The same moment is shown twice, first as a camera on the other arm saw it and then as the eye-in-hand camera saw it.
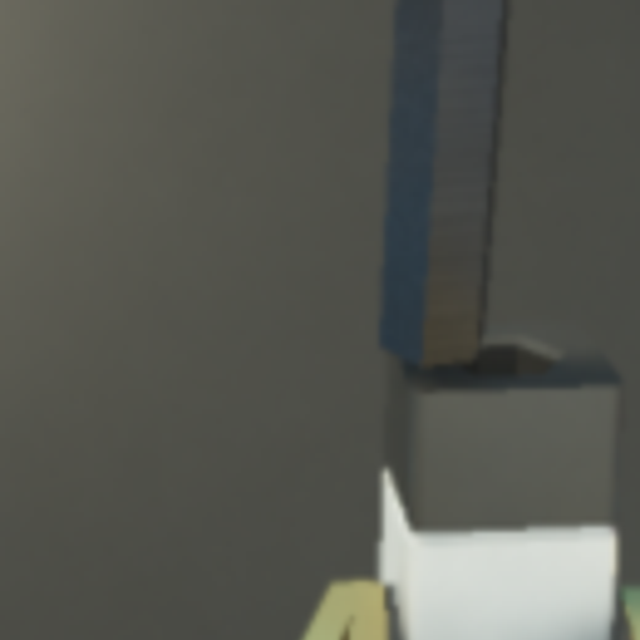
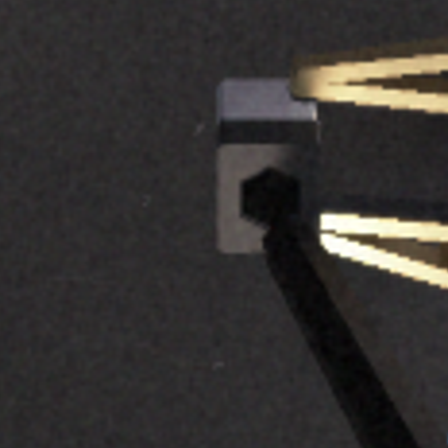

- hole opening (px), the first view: [500, 355]
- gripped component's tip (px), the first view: [431, 344]
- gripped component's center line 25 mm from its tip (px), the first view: [452, 7]
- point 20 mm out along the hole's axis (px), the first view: [509, 83]
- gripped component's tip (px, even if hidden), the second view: [288, 243]
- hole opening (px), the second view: [270, 199]
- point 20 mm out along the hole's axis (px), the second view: [275, 264]
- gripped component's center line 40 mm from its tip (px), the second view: [376, 397]
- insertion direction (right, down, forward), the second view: [-0.07, -0.32, 0.94]
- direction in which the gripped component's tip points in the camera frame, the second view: [-0.26, -0.32, 0.91]
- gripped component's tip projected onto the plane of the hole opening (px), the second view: [287, 237]
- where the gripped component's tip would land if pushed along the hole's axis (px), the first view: [431, 368]

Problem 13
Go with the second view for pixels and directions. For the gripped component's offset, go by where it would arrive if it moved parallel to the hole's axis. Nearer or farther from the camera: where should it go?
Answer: nearer

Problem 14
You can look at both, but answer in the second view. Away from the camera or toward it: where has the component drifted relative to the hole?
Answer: Away from it

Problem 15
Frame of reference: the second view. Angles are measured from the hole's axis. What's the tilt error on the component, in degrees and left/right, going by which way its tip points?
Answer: 11° left

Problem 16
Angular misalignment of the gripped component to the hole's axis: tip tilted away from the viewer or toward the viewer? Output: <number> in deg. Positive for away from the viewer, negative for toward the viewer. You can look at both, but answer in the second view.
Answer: -1

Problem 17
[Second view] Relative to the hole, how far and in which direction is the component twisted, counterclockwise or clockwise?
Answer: It's twisted 10° counterclockwise.

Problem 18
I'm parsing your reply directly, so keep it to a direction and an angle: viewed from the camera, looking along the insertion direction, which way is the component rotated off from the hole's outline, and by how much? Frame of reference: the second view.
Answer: counterclockwise 10°

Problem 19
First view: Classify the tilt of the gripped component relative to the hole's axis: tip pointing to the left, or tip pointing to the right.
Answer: left

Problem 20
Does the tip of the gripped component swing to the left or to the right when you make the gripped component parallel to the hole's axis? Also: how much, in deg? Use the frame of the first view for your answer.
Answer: right, 2 deg
